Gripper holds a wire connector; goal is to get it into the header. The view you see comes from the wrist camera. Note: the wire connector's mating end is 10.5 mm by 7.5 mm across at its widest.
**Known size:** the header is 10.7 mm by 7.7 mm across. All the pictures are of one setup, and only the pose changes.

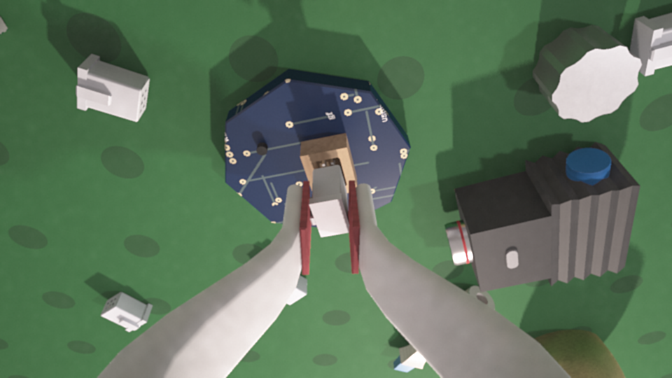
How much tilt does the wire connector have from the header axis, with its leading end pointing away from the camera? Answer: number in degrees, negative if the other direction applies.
0

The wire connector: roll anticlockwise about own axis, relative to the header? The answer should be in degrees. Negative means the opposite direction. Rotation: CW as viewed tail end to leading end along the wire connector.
0

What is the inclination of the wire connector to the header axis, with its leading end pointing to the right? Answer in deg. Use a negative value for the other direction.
0

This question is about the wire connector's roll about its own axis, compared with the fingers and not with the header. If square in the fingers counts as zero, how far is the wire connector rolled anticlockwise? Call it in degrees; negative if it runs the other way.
13
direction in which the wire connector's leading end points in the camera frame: [-0.02, -0.66, 0.75]

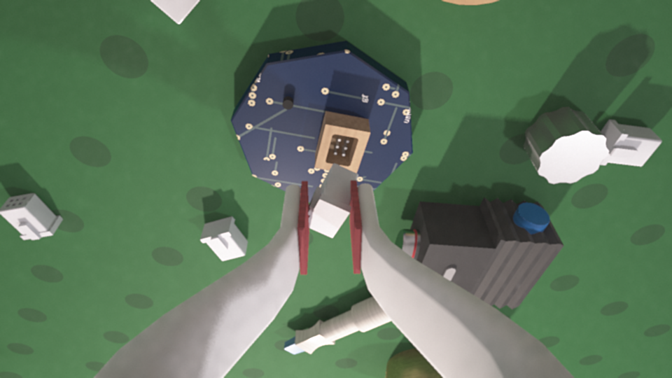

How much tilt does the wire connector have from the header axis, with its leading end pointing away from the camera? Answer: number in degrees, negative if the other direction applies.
-3

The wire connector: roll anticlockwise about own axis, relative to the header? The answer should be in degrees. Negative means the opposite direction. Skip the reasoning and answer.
-9

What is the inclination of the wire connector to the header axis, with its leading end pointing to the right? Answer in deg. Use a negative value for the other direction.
14

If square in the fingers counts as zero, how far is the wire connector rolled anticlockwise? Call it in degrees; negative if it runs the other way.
-21
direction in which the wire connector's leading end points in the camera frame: [0.23, -0.70, 0.68]

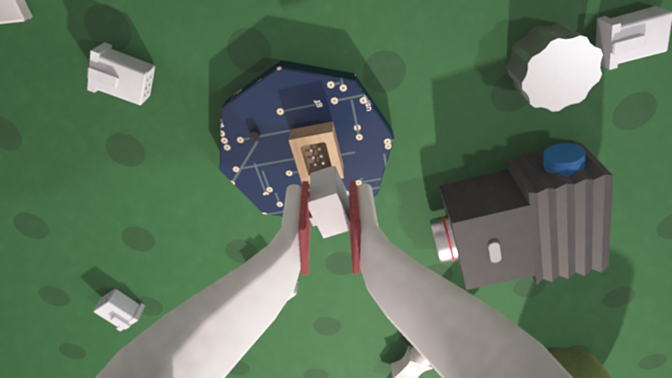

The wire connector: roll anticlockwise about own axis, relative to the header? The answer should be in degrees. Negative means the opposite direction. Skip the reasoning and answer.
8

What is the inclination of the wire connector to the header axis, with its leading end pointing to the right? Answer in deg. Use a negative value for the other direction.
-2

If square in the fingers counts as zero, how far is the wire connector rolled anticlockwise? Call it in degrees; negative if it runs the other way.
20
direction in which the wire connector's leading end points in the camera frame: [-0.03, -0.57, 0.82]

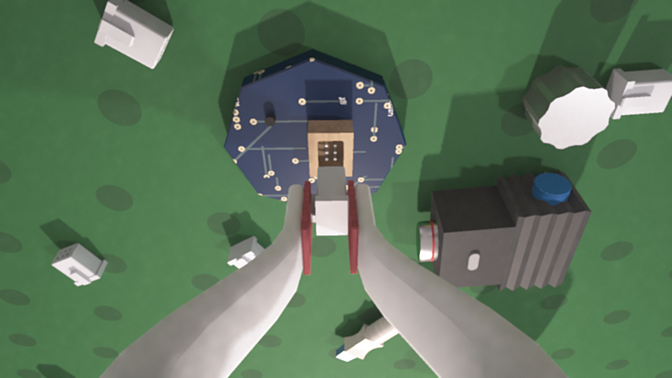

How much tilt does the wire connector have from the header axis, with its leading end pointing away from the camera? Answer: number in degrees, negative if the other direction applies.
0

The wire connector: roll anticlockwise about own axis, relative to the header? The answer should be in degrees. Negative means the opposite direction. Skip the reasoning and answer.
0

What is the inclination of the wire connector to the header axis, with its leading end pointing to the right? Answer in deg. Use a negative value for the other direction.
0

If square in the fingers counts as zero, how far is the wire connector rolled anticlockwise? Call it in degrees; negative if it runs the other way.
0
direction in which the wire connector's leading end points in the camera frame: [-0.02, -0.66, 0.75]

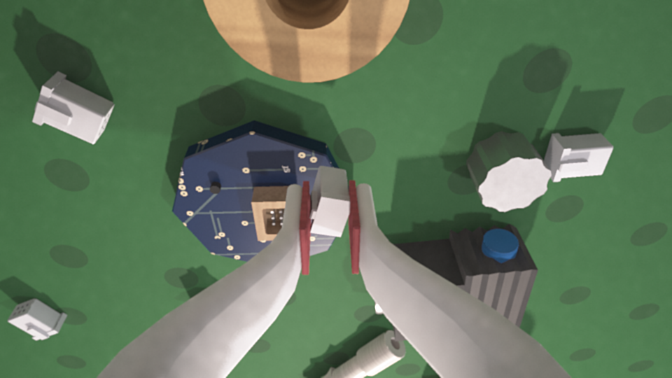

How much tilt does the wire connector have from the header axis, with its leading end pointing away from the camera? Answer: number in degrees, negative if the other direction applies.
2

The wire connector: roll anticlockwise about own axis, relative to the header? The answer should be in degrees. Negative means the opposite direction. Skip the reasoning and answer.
-15

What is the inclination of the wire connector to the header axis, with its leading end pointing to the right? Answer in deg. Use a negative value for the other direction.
-1

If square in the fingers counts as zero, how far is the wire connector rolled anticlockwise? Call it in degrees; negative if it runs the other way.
-15
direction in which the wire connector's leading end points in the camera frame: [-0.07, -0.62, 0.78]

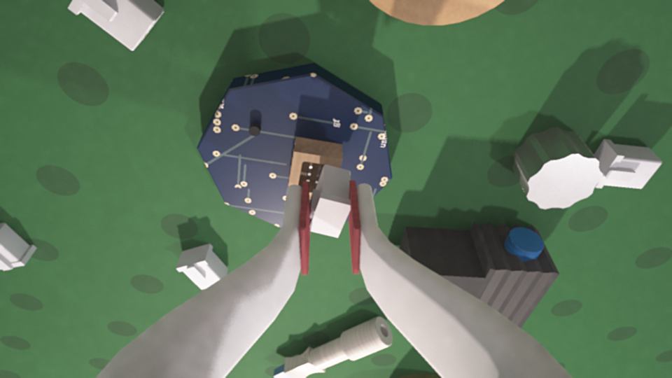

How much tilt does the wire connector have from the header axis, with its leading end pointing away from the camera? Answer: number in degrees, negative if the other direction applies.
0

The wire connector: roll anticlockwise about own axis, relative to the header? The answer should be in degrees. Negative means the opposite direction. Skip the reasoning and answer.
-5

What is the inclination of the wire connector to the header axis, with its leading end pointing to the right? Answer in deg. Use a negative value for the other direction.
3

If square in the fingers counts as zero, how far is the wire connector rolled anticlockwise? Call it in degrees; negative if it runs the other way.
-16
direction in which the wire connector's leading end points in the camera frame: [0.05, -0.66, 0.75]

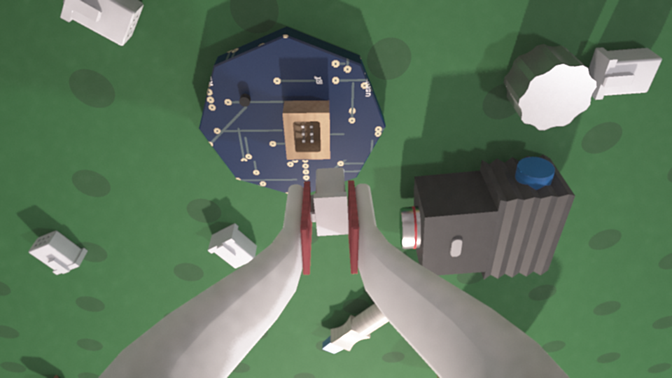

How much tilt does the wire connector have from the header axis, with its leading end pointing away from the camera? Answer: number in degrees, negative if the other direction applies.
6

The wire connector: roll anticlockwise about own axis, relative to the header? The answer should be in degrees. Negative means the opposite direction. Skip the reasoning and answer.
3

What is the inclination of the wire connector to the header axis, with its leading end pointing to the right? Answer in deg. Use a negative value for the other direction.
0

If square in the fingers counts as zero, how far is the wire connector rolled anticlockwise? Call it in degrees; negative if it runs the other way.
3
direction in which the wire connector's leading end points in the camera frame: [-0.02, -0.58, 0.82]
